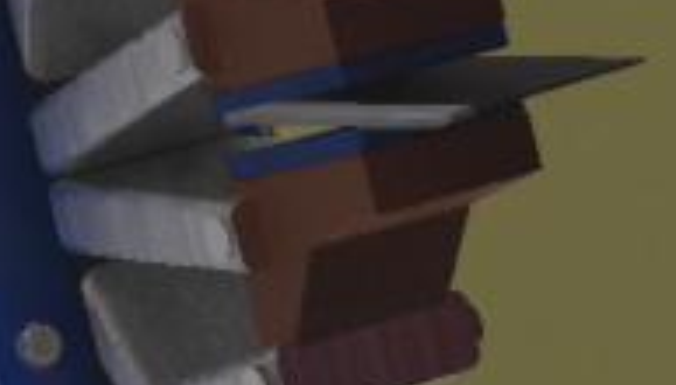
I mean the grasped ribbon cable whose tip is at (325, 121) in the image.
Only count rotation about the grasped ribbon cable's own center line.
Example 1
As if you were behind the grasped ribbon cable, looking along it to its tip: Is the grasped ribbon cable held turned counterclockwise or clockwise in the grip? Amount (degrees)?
14 degrees counterclockwise
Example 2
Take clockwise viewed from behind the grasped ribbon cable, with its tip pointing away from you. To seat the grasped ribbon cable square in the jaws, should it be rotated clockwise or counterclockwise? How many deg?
14 degrees clockwise
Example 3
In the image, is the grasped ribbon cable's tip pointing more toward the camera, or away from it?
toward
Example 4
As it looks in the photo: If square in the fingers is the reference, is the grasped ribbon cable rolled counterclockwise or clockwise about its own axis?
clockwise
